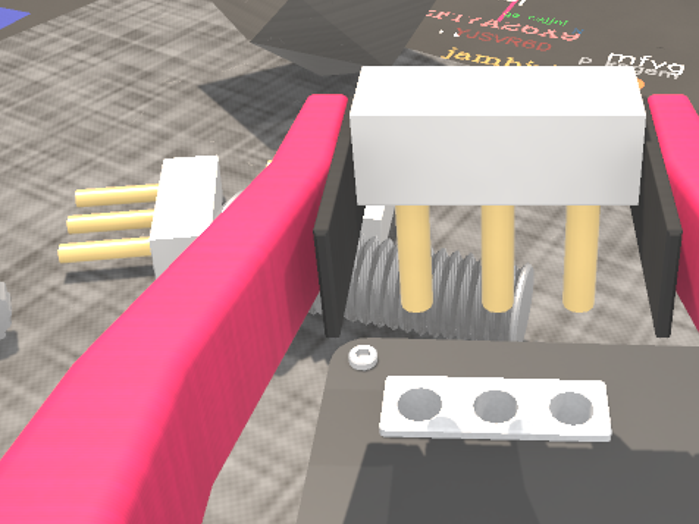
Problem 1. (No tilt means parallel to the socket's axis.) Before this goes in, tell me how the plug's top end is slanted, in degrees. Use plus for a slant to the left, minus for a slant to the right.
+2.0°
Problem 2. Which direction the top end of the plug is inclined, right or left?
It is inclined to the left.
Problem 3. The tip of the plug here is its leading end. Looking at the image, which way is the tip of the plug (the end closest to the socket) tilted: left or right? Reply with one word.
right
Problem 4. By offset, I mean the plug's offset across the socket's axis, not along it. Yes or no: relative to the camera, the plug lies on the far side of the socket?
Yes
